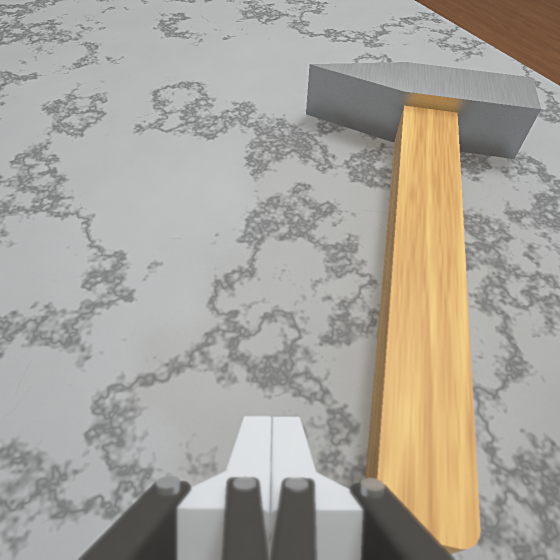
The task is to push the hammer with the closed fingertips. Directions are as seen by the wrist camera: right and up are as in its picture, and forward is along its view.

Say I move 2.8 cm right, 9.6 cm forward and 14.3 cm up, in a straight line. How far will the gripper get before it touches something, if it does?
All the way

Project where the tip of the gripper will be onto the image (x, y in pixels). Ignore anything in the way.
(330, 94)

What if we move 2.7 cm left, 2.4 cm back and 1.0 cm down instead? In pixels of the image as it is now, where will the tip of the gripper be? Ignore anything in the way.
(155, 534)
